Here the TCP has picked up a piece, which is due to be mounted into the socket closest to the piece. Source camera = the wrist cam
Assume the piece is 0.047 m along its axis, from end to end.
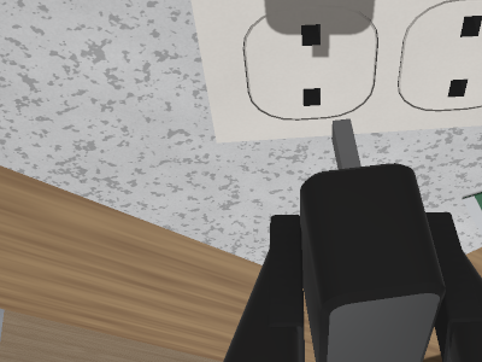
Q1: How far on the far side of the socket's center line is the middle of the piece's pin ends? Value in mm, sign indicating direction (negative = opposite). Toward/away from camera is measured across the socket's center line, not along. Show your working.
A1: Tip at [338, 157], socket at [311, 67]
Gap along the axis ≈ 25.1 mm
Pushed straight in, it lands at [328, 75]
Its miss has a component of 9.5 px farther from the camera
Scale that way ≈ 2.76 px/mm
Offset = 9.5 / 2.76 = 3.4 mm
So: 3.4
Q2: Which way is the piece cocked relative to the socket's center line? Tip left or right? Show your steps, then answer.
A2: Tip at [338, 157]
30 mm back along its center line: [362, 269]
If it were straight, that would be at [352, 270]
The difference has a component of 9.8 px right
At about 4.68 px/mm, that's 9.8 / 4.68 = 2.1 mm
Its tail end leans asin(2.1 / 30) = 4° that way, so its tip points left
So: Left
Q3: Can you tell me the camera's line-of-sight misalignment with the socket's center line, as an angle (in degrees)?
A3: 48
